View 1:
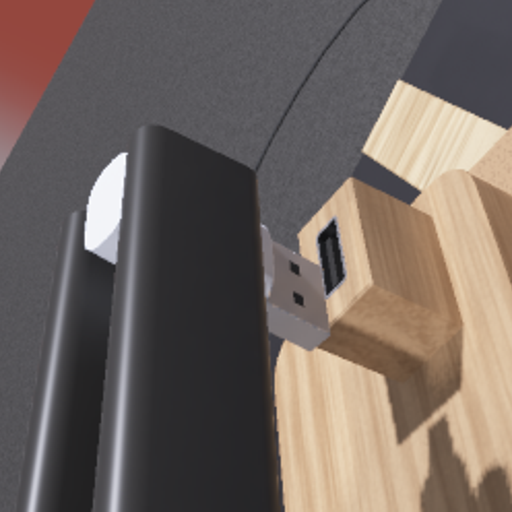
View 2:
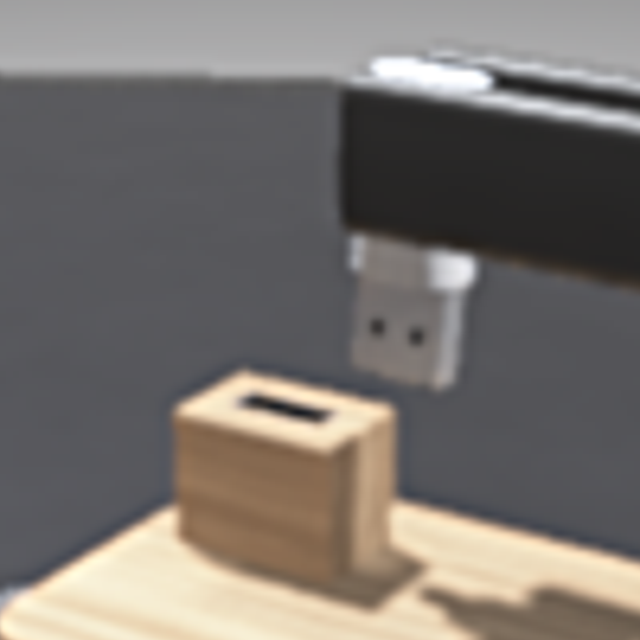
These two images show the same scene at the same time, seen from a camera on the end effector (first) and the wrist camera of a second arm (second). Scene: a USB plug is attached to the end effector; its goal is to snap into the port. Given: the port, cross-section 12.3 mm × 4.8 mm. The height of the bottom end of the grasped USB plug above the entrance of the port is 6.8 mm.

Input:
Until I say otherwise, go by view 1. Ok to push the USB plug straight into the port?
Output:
Not yet. Swing the USB plug's back end 3° toward the bottom of the picture and 4° further from the camera, pivoting on its leading end. Move the USB plug 7.7 mm toward the top of the picture and 13.1 mm further from the camera. Then push it straight in.
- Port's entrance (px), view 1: (330, 256)
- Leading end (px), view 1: (316, 308)
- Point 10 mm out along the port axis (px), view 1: (279, 232)
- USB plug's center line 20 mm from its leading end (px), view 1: (206, 251)
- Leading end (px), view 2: (402, 374)
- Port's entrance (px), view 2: (284, 408)
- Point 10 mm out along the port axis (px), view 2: (285, 332)
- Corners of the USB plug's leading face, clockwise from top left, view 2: (349, 367), (369, 360), (455, 382), (436, 389)
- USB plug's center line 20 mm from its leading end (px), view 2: (418, 211)
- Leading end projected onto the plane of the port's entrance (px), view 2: (400, 427)
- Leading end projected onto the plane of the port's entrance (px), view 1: (354, 324)
